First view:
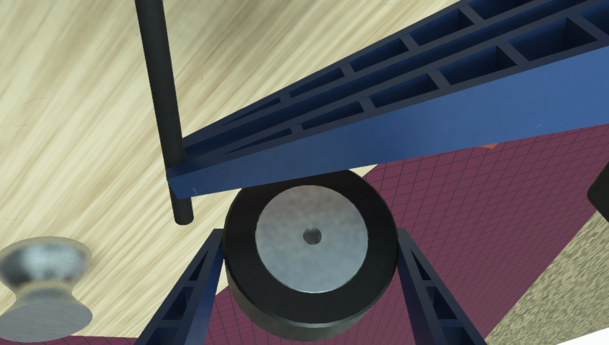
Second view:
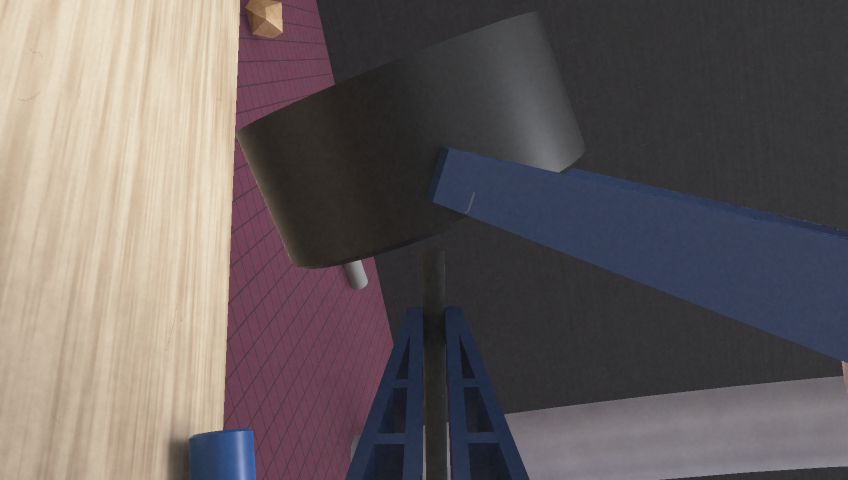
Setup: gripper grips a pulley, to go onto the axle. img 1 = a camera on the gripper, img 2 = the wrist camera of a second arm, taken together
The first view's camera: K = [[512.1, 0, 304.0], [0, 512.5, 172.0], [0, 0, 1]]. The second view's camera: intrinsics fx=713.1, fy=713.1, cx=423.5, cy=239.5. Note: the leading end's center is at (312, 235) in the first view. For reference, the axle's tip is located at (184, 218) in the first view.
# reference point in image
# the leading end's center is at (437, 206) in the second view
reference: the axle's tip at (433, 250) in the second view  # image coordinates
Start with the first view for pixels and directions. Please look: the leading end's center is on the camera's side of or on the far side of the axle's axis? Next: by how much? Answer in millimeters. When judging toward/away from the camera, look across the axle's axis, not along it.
3.6 mm to the far side

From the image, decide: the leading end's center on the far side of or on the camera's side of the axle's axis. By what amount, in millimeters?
3.6 mm to the far side

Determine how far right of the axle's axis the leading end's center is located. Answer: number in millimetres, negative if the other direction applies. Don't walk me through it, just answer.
+32.5

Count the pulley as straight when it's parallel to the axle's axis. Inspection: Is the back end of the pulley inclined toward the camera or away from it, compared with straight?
The back end is inclined 20° away from the camera.
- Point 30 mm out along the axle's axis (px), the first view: (196, 290)
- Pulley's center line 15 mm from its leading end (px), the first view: (306, 253)
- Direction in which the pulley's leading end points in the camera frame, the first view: [0.10, -0.46, -0.88]
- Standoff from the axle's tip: 13.0 mm
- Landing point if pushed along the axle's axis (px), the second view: (439, 286)
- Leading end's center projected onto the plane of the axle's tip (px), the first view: (315, 202)

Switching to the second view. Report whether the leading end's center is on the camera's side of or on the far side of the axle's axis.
Camera's side

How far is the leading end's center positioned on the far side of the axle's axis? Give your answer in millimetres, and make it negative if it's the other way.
-32.7
